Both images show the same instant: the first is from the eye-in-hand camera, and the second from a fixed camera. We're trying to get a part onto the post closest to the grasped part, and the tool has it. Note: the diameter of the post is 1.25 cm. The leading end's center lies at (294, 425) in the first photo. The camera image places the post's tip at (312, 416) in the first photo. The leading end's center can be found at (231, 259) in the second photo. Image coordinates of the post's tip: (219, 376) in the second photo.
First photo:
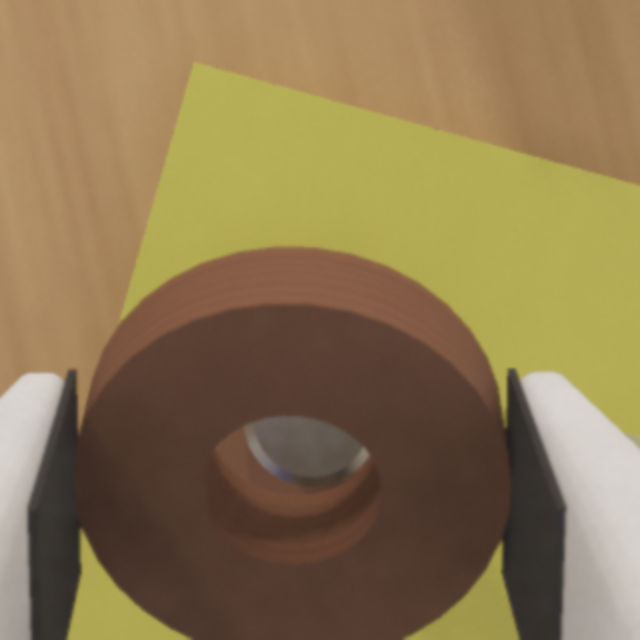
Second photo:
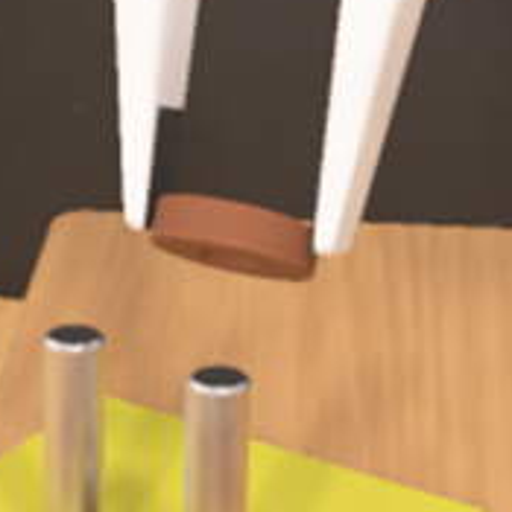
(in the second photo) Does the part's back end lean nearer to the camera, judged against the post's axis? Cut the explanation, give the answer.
no
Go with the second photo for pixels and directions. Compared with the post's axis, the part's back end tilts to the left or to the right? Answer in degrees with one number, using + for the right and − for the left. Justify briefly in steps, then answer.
Leading end at (231, 259)
10 mm back along its center line: (243, 208)
If it were straight, that would be at (232, 210)
The difference has a component of 10.8 px to the right
At about 5.37 px/mm, that's 10.8 / 5.37 = 2.0 mm
Its back end leans asin(2.0 / 10) = 12° that way, so its leading end points to the left
Final answer: +12
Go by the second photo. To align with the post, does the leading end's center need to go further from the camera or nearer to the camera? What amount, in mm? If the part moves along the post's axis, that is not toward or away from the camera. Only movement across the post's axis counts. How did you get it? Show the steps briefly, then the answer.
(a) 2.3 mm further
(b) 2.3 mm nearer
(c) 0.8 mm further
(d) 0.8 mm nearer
Leading end at (231, 259), post at (219, 376)
Gap along the axis ≈ 24.7 mm
Pushed straight on, it lands at (228, 378)
Its miss has a component of 1.8 px nearer to the camera
Scale that way ≈ 2.19 px/mm
Offset = 1.8 / 2.19 = 0.8 mm
Final answer: c
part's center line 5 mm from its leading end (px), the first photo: (292, 465)
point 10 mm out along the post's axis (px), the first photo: (314, 420)
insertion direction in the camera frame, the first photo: [-0.01, 0.14, 0.99]
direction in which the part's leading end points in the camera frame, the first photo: [0.04, -0.42, 0.91]
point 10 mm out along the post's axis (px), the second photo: (220, 329)
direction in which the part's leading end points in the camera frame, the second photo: [-0.23, 0.97, -0.10]
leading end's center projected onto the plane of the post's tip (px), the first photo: (290, 412)
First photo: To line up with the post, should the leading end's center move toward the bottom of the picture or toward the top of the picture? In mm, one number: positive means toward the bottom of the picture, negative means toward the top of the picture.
+0.3
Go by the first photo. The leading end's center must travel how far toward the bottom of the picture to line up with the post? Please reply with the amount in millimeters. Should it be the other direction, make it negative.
+0.3
